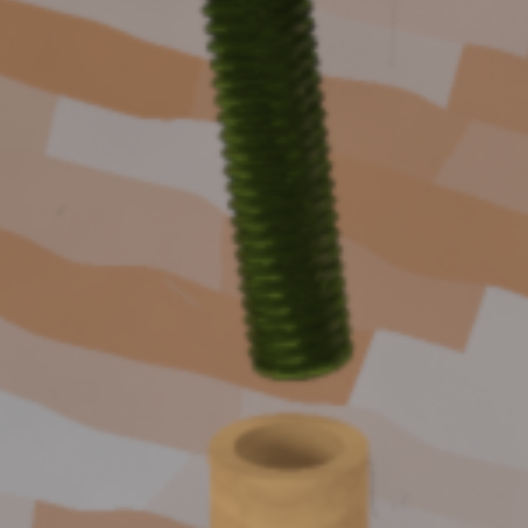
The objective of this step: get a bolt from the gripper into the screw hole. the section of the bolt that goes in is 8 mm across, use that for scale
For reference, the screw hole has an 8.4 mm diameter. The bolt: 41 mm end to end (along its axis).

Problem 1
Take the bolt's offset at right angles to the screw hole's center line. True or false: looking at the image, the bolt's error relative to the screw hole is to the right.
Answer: True
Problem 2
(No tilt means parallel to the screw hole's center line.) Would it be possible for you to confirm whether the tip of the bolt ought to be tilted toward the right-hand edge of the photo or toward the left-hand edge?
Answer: It ought to be tilted toward the left-hand edge.
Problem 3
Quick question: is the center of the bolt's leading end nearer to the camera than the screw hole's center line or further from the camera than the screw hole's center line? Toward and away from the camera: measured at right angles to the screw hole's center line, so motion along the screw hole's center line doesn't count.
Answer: Nearer
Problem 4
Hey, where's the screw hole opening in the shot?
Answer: (289, 446)
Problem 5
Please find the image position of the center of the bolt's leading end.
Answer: (302, 361)
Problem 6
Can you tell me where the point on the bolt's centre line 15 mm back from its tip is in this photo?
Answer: (277, 168)
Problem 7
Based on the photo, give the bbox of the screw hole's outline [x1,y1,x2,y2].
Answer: [233, 423, 344, 469]
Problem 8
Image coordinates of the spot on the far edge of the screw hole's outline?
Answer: (289, 423)
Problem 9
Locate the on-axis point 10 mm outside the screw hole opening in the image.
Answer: (289, 323)
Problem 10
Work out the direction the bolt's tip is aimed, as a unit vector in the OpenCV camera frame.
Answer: [0.13, 0.88, 0.45]
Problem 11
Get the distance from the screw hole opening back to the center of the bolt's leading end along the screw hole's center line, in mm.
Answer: 7.4
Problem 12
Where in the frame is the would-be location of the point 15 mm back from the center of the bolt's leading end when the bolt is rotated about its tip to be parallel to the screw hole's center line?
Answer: (303, 167)
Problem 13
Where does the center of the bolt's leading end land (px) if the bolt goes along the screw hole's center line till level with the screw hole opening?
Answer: (302, 451)
